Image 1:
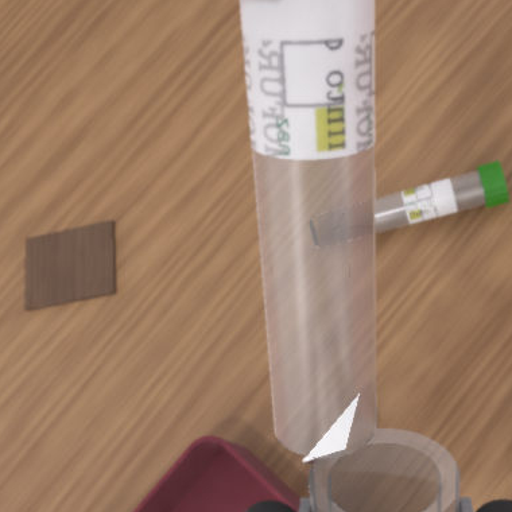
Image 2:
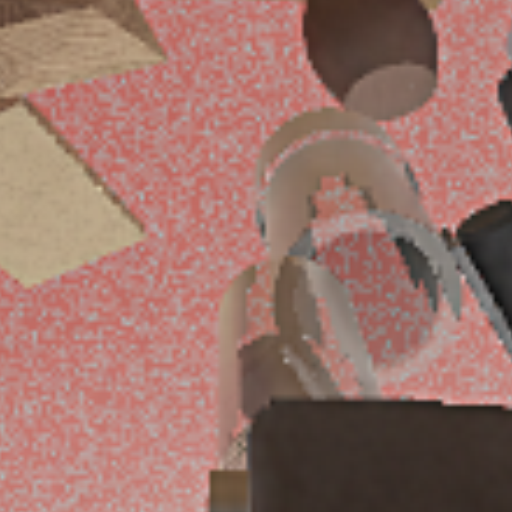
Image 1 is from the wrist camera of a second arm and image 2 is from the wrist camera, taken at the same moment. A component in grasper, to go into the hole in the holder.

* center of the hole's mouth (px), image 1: [383, 476]
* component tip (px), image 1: [325, 429]
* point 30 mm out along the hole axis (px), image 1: [378, 340]
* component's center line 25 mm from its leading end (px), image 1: [320, 313]
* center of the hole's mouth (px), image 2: [368, 301]
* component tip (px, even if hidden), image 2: [285, 319]
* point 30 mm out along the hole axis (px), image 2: [393, 382]
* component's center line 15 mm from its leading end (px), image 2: [291, 354]
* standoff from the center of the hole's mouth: 6.3 mm
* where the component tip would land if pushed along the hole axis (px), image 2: [283, 304]
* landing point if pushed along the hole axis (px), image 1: [327, 455]
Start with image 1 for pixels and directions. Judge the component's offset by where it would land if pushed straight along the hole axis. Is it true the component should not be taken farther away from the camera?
Yes
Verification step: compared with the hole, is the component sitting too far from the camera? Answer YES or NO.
YES
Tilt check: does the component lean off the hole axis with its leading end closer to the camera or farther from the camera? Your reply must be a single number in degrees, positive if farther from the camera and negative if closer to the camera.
-2
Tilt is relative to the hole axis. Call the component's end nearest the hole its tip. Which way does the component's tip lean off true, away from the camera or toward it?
Toward
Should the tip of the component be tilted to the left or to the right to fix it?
The tip should be tilted to the right.
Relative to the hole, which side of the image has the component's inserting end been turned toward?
Left
